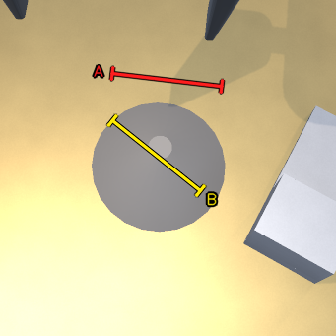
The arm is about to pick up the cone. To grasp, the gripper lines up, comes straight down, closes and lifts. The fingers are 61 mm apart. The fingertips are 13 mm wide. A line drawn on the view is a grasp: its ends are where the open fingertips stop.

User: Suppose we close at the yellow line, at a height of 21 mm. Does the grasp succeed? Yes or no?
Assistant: No
